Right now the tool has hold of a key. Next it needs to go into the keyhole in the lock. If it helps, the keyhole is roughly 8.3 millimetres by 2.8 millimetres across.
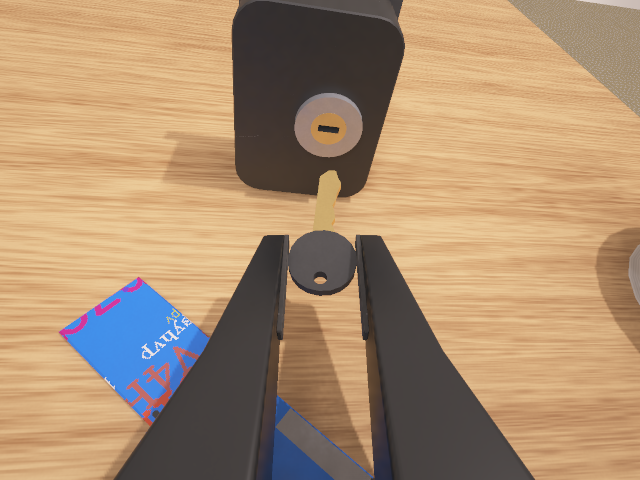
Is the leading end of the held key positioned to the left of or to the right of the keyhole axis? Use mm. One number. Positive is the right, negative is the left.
1
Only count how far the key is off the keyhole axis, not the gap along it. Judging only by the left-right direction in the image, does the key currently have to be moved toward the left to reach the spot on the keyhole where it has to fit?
Yes
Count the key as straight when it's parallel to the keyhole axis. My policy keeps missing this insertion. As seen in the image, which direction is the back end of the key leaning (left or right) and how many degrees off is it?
Left, 6 degrees
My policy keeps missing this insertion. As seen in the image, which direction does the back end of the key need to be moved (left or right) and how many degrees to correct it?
Right, 6 degrees
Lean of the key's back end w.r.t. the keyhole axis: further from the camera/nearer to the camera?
Further
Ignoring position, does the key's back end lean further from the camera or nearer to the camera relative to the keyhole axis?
Further
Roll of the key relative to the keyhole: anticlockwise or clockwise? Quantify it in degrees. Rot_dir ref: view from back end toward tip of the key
8 degrees anticlockwise
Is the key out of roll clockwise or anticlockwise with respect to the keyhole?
Anticlockwise
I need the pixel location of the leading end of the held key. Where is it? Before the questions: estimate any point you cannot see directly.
[332, 173]
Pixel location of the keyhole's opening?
[328, 129]
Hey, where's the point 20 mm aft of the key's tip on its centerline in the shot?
[327, 220]
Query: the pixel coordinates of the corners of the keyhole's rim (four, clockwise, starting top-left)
[318, 124], [339, 127], [338, 133], [317, 131]
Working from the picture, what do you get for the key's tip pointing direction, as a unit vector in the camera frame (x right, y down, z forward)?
[0.10, -0.85, 0.51]
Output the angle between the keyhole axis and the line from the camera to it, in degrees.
32
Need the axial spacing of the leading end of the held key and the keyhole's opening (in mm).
27
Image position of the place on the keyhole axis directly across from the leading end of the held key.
[329, 171]
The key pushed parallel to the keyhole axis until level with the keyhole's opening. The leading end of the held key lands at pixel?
[330, 130]
